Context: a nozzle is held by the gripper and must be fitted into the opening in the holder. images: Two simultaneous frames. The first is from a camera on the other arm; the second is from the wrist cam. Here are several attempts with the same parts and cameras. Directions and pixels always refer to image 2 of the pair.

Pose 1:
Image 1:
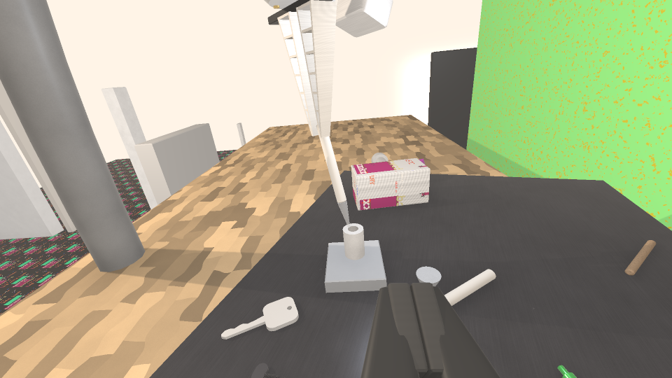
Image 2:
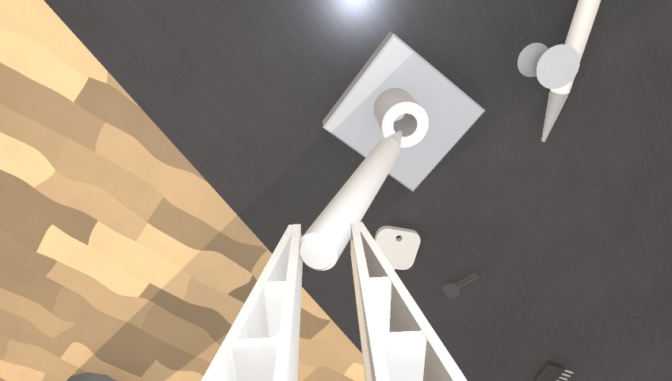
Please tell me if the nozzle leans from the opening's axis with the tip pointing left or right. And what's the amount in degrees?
right, 20°

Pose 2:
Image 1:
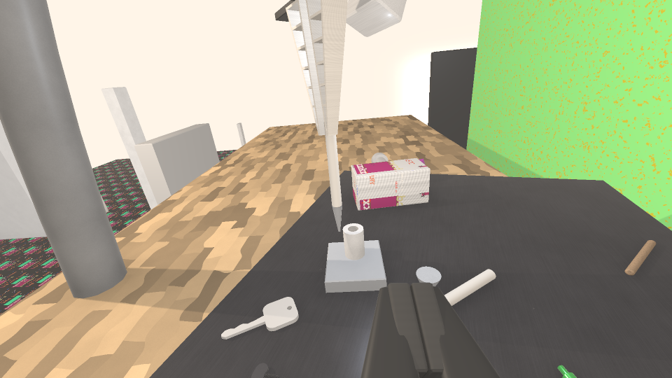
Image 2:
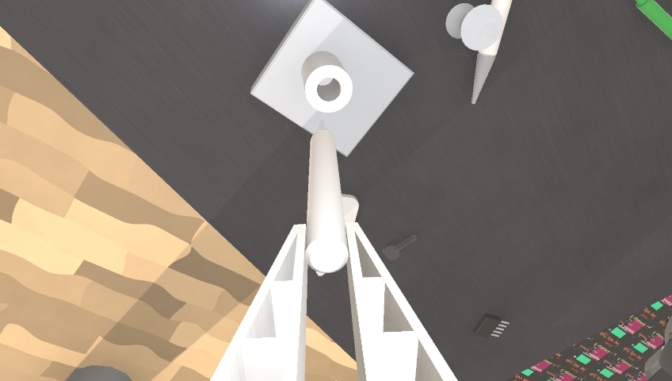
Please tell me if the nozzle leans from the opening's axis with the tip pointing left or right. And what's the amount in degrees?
right, 4°

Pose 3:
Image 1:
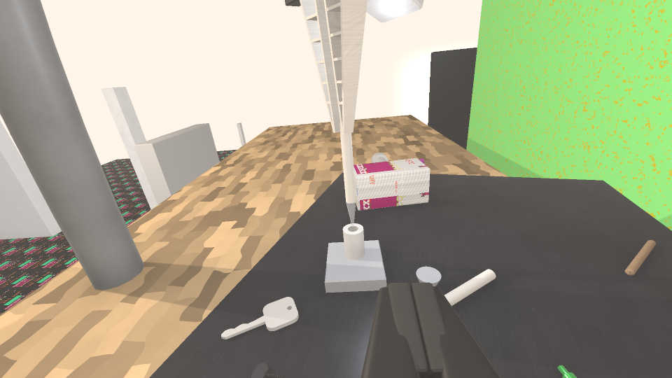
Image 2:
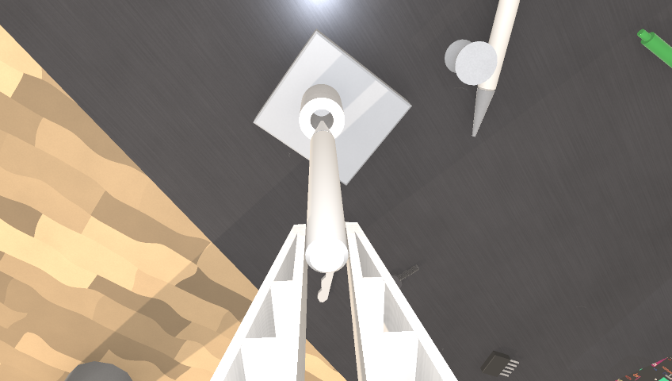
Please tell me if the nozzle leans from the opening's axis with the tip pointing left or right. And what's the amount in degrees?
0°

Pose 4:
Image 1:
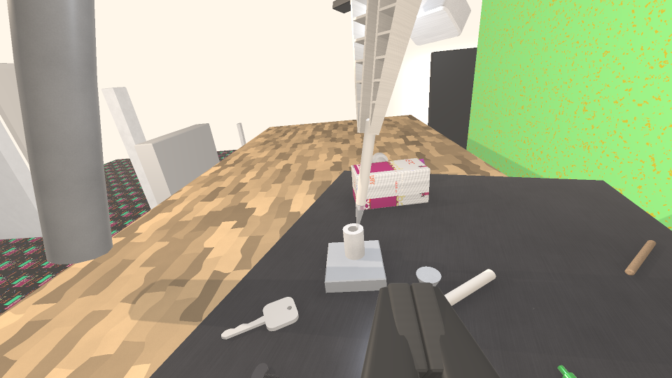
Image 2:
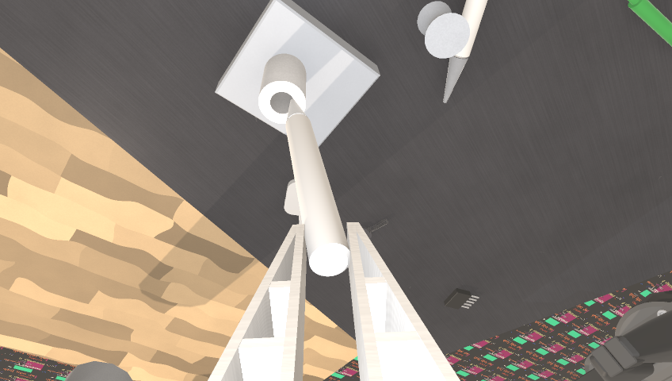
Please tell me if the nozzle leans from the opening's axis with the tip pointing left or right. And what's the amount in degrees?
left, 6°

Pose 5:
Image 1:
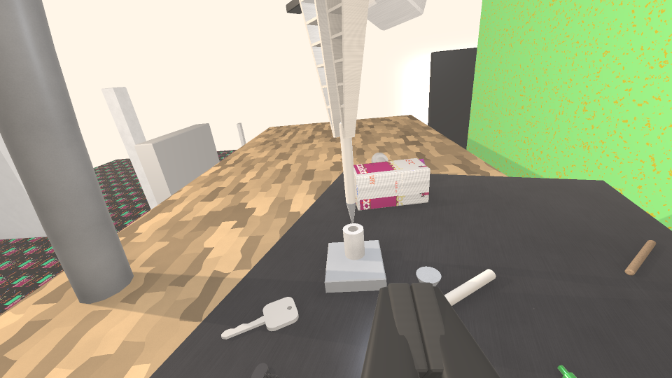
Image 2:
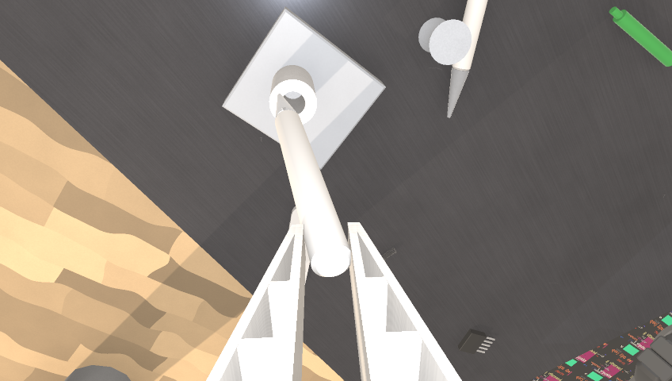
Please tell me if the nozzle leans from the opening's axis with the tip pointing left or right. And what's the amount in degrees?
left, 8°
